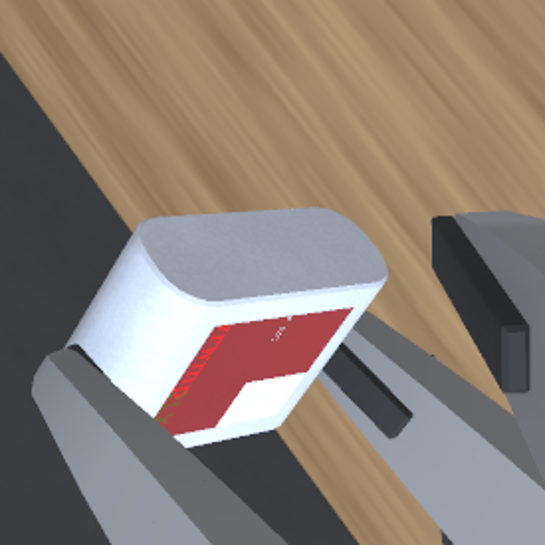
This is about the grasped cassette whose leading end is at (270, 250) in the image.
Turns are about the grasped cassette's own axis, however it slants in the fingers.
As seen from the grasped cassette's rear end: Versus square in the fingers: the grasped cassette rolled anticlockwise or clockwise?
anticlockwise
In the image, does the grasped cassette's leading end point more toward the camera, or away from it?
toward
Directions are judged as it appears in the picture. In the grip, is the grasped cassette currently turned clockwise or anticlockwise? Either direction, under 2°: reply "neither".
clockwise
